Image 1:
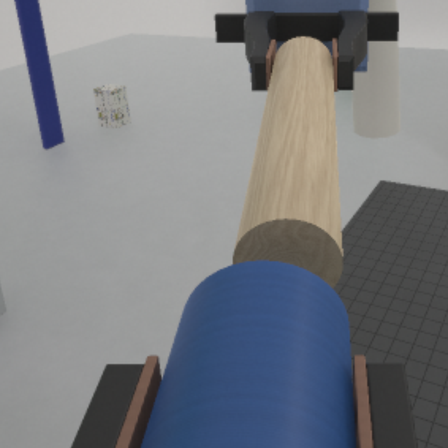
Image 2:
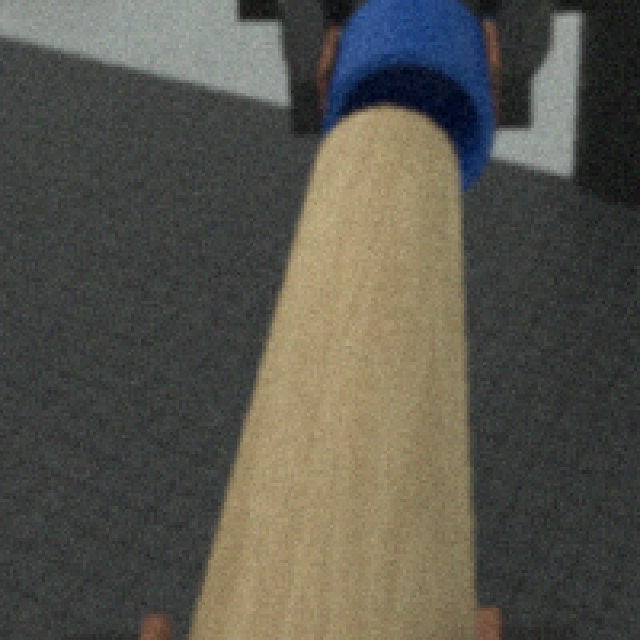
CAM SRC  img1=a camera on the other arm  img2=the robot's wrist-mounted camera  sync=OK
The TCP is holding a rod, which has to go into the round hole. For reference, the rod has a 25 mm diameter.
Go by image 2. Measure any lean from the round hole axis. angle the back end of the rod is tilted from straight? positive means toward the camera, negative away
+2.1°

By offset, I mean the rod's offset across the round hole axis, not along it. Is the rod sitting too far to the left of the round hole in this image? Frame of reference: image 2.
Yes
